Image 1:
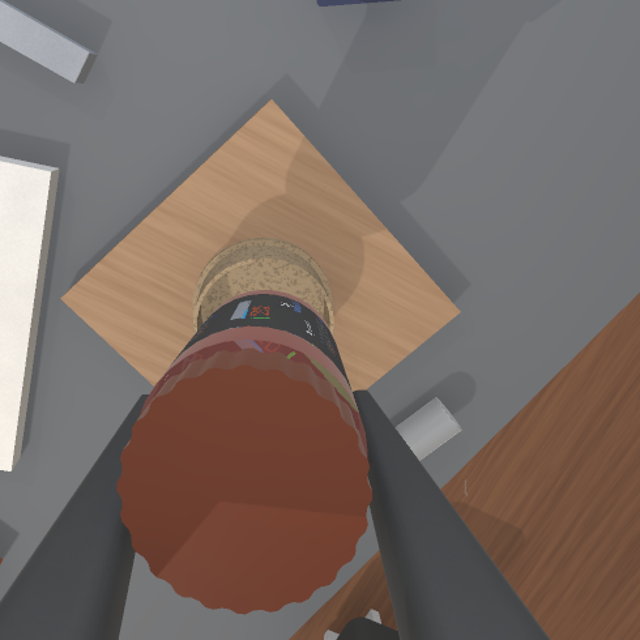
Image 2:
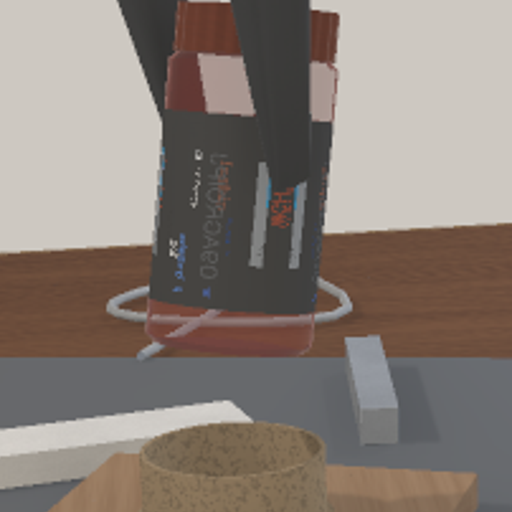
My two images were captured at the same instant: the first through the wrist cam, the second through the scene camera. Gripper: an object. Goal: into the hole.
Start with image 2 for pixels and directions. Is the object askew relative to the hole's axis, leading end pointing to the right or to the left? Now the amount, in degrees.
7.5° left
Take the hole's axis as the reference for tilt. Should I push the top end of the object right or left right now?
Left
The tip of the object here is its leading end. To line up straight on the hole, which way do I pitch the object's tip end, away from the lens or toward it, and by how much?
Away from the lens, 8.7°
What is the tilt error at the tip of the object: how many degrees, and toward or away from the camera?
8.7° toward the camera
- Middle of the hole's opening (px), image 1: [263, 325]
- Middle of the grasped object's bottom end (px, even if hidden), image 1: [265, 360]
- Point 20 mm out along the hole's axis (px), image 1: [265, 349]
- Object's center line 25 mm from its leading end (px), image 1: [261, 383]
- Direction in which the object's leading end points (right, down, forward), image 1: [0.05, -0.06, 1.00]
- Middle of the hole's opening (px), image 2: [232, 448]
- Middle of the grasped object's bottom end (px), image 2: [228, 346]
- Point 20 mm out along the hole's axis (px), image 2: [229, 375]
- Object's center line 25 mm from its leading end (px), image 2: [236, 249]
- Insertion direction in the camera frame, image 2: [0.06, 0.95, 0.32]
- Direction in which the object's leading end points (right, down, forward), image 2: [-0.08, 0.98, 0.18]
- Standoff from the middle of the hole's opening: 2.78 cm
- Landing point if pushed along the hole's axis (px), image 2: [232, 448]
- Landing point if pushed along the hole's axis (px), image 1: [263, 325]
